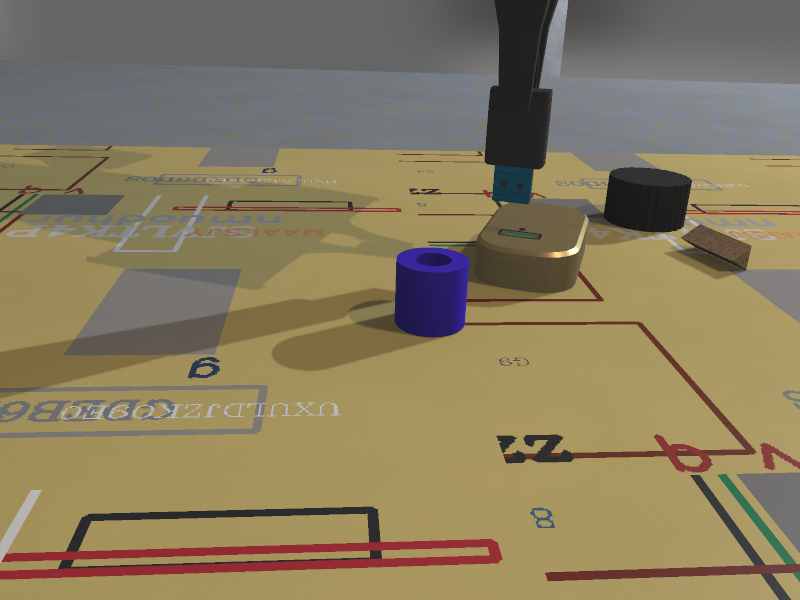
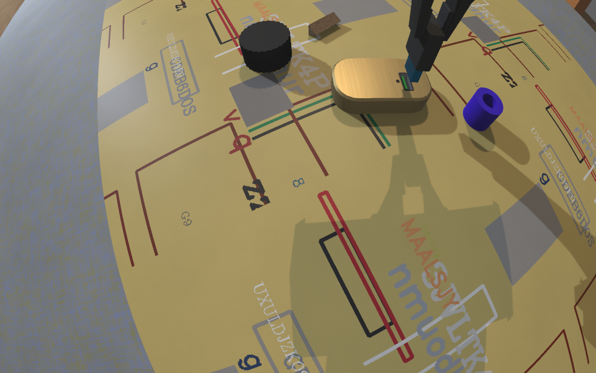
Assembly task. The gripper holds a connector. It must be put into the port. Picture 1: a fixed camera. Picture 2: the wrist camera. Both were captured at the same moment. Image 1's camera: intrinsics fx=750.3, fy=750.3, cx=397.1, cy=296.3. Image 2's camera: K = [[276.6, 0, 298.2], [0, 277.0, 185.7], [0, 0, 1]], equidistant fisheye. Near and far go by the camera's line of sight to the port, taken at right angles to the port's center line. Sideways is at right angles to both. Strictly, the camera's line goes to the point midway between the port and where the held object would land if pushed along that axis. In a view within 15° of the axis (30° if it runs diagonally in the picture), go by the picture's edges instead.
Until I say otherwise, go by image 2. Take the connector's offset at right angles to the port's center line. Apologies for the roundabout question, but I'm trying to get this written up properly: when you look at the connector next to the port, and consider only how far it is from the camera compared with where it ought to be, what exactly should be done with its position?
Move it farther from the camera
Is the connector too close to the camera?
Yes.
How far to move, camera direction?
4 mm away from the camera.
